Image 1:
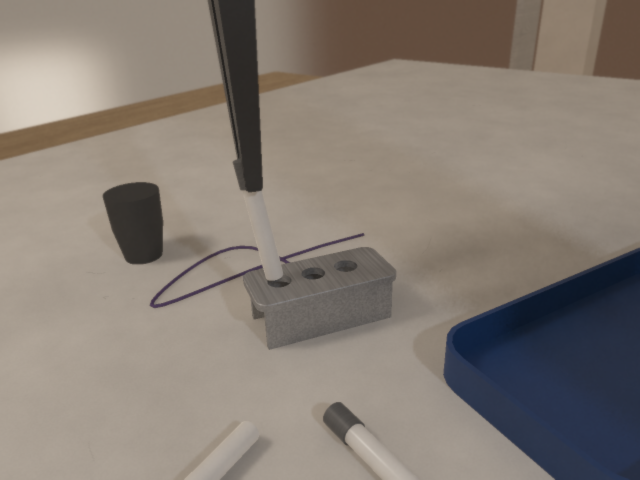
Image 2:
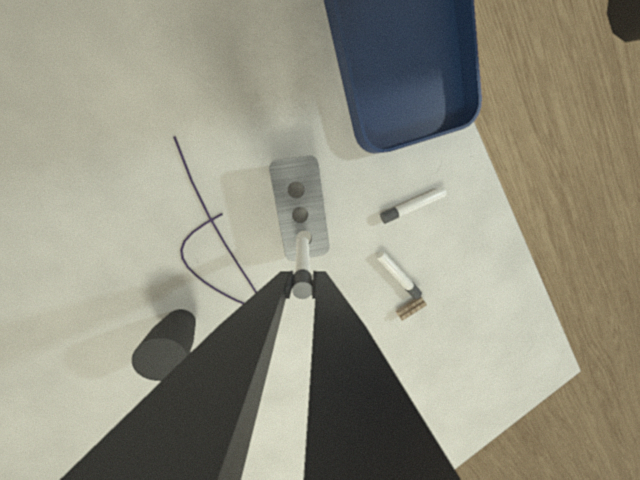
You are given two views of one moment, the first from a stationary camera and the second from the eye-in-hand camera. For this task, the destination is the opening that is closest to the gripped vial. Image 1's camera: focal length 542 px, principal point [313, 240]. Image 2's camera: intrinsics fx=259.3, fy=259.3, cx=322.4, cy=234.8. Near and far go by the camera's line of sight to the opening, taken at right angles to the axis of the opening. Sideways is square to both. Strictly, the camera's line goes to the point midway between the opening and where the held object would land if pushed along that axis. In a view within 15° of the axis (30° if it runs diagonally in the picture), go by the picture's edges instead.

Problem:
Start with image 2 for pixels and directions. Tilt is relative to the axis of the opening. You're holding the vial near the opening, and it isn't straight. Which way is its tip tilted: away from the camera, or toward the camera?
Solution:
toward

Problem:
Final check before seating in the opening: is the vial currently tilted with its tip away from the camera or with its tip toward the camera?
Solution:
It is tilted with its tip 5° toward the camera.

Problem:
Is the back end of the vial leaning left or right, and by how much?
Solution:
Left, 10°

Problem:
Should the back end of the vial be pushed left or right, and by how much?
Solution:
Right, 10°

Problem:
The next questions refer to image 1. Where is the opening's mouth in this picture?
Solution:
[279, 281]

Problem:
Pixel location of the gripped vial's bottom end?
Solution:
[274, 276]

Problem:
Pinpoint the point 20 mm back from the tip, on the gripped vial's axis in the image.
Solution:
[265, 240]

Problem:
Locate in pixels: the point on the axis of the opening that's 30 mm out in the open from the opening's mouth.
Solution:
[275, 226]

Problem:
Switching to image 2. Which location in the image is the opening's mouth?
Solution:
[304, 238]

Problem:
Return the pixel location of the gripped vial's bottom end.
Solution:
[302, 241]

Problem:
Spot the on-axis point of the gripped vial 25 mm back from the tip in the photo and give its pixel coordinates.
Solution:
[302, 258]

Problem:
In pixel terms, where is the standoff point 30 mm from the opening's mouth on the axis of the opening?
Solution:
[310, 251]

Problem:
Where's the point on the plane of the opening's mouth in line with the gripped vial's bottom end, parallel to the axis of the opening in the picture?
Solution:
[302, 241]

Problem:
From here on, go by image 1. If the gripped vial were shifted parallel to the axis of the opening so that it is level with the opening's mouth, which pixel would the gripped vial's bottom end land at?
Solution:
[275, 280]

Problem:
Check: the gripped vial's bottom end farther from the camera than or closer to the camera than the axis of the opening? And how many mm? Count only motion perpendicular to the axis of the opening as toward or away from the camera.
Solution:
1.2 mm farther

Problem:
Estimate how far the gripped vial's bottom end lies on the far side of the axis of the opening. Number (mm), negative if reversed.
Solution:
1.2
